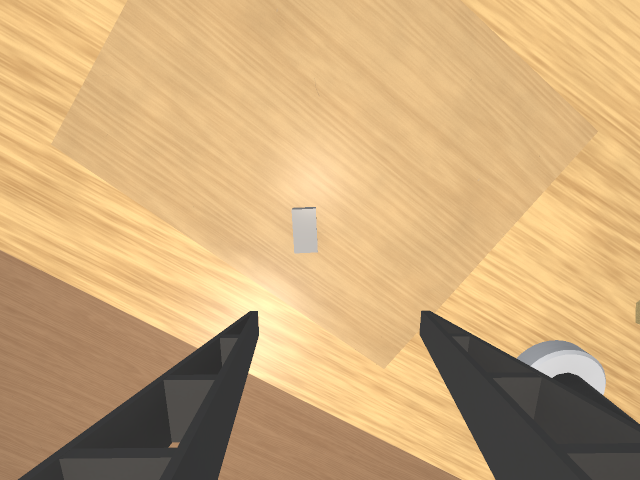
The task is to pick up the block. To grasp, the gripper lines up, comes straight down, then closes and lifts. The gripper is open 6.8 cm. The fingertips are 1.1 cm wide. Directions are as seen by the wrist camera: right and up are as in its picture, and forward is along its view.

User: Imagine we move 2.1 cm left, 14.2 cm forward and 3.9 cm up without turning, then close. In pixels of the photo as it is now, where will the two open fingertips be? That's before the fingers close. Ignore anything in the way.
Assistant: (266, 234) and (343, 234)

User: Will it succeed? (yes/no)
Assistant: no
